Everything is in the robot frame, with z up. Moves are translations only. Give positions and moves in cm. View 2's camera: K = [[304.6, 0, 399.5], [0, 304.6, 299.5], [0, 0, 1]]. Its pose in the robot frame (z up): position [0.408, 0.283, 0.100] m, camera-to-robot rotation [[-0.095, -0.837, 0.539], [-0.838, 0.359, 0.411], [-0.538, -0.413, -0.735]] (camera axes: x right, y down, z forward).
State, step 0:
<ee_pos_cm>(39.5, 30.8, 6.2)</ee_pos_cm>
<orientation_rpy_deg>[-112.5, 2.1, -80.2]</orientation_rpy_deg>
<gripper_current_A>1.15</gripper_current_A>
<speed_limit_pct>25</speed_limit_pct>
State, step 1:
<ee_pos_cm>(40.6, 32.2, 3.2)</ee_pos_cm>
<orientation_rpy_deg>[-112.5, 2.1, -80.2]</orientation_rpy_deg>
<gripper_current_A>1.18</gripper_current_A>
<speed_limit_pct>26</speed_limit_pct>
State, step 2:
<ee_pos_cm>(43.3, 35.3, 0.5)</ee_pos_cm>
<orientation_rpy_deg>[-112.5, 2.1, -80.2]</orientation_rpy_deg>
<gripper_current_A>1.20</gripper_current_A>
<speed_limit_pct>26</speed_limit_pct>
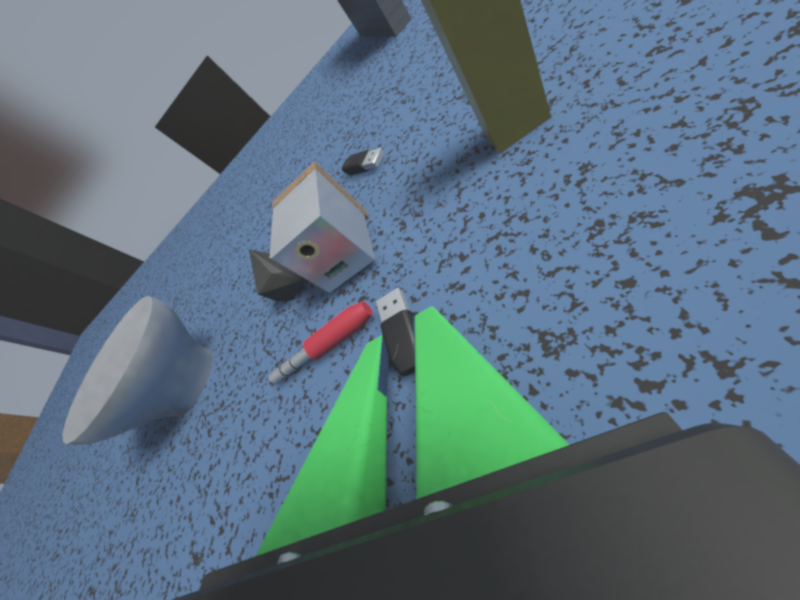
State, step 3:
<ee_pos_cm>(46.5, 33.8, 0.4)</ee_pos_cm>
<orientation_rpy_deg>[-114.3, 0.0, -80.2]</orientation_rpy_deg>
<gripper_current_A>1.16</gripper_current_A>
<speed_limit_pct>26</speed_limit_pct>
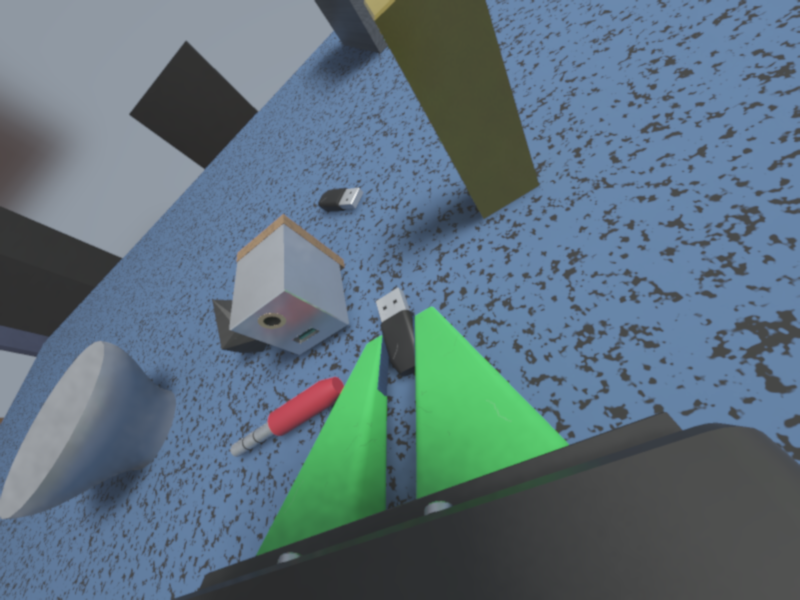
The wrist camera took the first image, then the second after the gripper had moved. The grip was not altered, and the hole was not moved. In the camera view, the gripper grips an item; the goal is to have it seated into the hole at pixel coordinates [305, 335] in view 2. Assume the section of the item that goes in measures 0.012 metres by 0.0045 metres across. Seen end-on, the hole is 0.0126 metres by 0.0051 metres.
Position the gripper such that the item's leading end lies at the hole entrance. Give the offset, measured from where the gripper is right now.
(-0.7, 4.2, 0.7)

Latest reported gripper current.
1.16 A

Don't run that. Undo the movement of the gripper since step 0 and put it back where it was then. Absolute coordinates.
(39.5, 30.8, 6.2)
